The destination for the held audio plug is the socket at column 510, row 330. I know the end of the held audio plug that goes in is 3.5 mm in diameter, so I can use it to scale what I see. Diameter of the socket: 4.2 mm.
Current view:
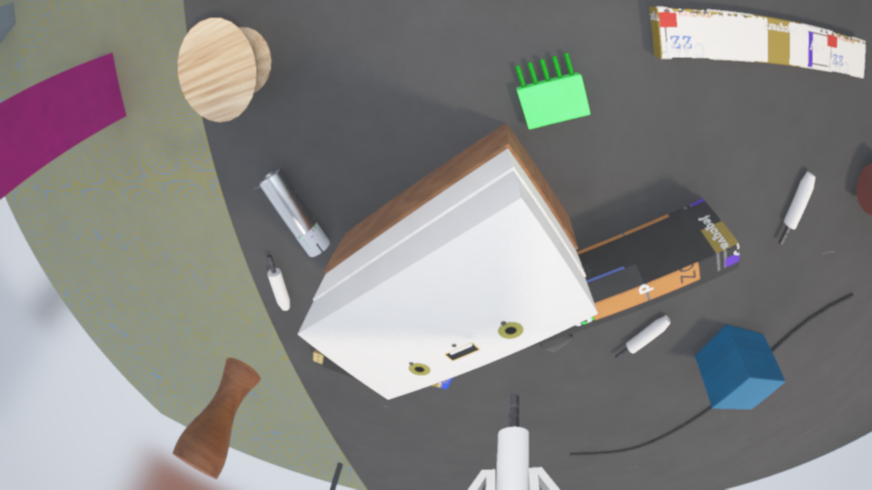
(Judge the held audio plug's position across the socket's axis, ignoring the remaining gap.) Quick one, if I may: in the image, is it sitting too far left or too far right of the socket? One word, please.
left
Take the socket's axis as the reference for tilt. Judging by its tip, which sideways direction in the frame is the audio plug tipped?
Right
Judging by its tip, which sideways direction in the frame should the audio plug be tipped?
Left
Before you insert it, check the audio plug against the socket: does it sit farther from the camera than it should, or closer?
Farther
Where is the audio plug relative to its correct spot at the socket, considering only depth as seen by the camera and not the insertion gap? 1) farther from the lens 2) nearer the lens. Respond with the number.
1
